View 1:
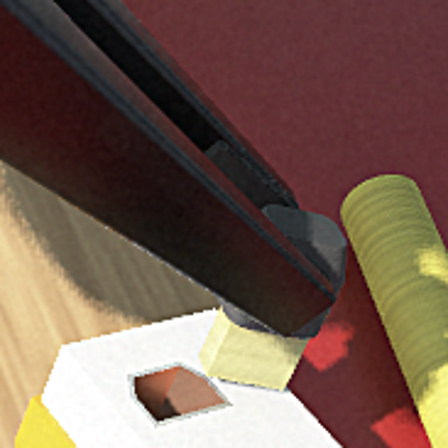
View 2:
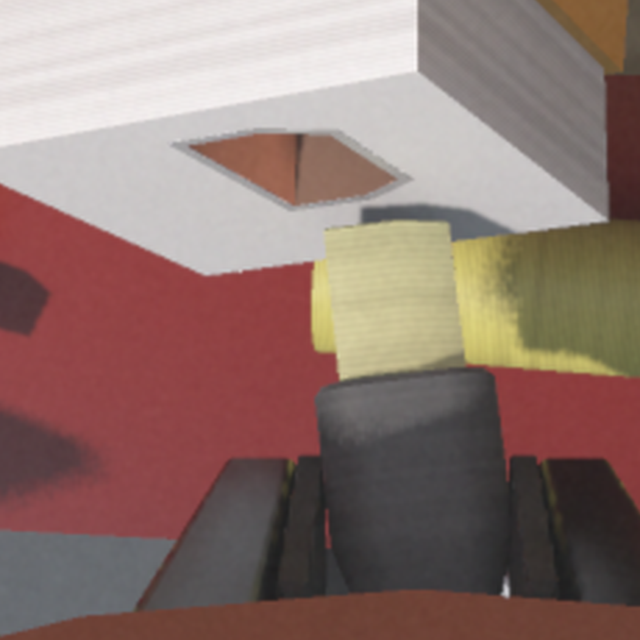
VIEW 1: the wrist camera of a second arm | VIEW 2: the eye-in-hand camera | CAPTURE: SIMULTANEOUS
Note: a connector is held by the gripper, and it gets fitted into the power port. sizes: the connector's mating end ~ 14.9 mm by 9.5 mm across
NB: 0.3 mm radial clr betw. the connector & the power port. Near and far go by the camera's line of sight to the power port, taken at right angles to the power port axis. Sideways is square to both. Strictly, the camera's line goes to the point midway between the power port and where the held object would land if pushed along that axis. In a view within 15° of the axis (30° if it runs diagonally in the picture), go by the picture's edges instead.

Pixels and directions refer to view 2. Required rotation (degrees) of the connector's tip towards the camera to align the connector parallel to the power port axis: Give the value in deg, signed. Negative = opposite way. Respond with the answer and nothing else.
-3
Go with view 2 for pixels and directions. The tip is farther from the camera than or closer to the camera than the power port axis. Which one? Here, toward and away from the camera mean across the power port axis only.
farther
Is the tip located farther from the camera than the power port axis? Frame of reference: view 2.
yes
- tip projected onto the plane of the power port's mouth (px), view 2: [387, 217]
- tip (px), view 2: [387, 242]
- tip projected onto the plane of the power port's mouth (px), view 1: [233, 375]
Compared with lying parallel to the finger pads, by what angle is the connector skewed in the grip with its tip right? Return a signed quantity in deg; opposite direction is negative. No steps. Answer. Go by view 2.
-7
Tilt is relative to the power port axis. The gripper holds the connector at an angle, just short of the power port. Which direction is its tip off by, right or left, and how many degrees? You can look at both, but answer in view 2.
Left, 7 degrees
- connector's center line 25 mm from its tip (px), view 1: [294, 248]
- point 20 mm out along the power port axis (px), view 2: [298, 438]
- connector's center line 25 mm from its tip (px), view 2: [424, 558]
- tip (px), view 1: [237, 367]
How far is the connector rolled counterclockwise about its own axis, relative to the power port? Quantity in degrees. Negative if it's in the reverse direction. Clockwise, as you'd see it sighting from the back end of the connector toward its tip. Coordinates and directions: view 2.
-26
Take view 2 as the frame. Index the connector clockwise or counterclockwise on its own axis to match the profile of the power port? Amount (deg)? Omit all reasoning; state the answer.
counterclockwise, 26°
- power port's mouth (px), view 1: [174, 391]
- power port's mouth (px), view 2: [303, 167]
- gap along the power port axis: 2.1 mm
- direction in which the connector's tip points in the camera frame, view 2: [-0.12, -0.98, 0.19]
